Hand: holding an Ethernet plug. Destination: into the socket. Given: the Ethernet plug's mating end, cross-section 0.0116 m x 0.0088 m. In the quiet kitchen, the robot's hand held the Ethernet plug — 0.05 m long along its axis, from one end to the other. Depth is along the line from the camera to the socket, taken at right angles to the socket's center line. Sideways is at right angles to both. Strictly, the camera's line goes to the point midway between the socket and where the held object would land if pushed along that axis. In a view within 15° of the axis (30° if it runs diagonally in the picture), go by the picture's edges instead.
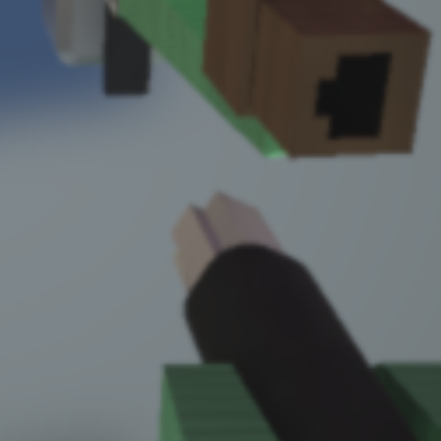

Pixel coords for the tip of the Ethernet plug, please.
[214, 232]
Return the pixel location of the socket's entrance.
[359, 96]
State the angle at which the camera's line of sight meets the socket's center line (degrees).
33.6°
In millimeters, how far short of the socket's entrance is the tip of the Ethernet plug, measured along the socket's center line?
1 mm
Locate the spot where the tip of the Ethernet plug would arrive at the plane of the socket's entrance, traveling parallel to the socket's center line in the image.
[211, 228]
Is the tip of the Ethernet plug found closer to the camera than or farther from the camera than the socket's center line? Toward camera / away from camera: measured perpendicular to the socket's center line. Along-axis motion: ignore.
farther
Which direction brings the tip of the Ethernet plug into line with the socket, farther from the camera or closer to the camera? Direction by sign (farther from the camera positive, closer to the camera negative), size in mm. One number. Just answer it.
-4
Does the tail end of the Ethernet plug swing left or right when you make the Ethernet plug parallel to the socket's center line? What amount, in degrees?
right, 1.4°
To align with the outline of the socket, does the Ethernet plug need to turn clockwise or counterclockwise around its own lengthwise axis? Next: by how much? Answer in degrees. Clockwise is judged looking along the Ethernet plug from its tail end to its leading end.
counterclockwise, 27.5°
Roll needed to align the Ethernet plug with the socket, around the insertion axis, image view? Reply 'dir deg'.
ccw 27.5
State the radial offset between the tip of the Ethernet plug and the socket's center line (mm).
26 mm
